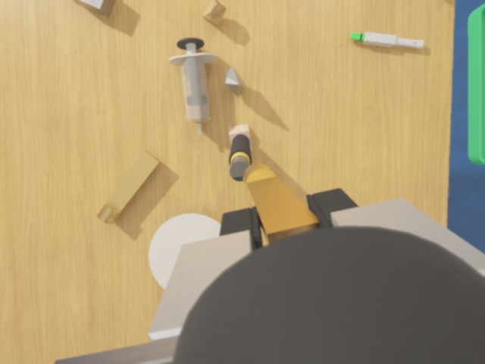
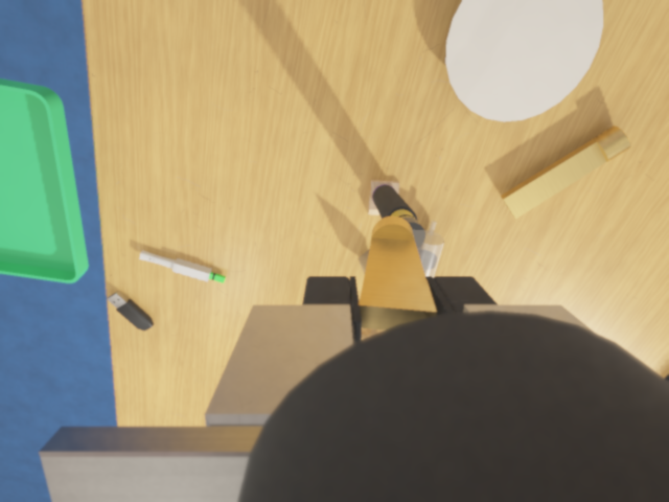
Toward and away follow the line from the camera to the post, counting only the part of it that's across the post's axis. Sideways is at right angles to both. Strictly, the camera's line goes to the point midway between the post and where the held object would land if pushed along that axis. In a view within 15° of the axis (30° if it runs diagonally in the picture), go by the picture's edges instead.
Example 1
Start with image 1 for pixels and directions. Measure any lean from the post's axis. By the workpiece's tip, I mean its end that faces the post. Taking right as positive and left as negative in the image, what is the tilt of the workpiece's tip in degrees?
-7°
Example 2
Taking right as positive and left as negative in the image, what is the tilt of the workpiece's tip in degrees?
-7°
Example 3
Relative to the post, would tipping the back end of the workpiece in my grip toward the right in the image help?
No
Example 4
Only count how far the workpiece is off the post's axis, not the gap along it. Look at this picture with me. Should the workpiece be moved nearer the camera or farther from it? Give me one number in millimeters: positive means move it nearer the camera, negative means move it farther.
+1.6 mm
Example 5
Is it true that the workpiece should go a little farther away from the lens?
No
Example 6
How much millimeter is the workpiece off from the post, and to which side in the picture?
11.2 mm to the right
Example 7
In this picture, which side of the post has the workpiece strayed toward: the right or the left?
It has strayed toward the right.
